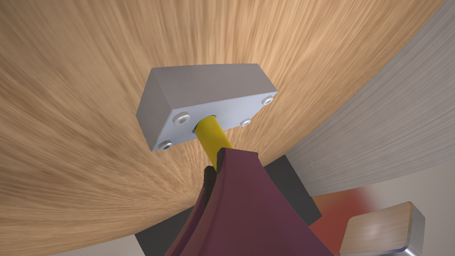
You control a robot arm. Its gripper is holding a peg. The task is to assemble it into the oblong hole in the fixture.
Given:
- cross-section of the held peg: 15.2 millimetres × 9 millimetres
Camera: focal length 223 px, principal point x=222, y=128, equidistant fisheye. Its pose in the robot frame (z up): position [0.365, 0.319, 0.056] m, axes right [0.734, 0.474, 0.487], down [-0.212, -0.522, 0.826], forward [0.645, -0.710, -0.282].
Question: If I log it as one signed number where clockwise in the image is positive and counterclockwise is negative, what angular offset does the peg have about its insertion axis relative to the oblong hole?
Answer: -12°
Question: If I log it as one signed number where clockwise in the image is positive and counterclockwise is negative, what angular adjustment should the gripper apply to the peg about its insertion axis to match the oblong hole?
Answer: 12°
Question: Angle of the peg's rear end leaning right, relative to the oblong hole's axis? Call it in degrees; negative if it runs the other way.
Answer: 1
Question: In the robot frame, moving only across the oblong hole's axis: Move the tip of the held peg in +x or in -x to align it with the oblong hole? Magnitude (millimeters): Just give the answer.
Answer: 0.1 mm +x
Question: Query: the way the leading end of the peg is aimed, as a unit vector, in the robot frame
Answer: [0.02, -0.04, -1.00]
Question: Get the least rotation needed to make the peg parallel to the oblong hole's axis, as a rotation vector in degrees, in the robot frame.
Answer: [2, 1, 0]
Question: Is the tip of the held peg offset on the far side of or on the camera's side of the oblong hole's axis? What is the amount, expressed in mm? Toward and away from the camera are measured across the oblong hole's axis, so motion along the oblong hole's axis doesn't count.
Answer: 0.7 mm to the camera's side
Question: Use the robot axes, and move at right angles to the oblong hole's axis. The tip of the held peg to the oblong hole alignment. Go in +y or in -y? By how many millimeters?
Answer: 0.8 mm -y
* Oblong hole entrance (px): x=203, y=125
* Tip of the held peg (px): x=204, y=125
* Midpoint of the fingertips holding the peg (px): x=228, y=161
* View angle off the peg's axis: 68°
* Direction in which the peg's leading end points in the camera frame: [-0.49, -0.81, 0.32]
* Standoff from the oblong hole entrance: 0.4 mm
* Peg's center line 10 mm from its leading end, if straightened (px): x=214, y=143
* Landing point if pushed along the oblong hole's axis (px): x=204, y=124
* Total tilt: 2°
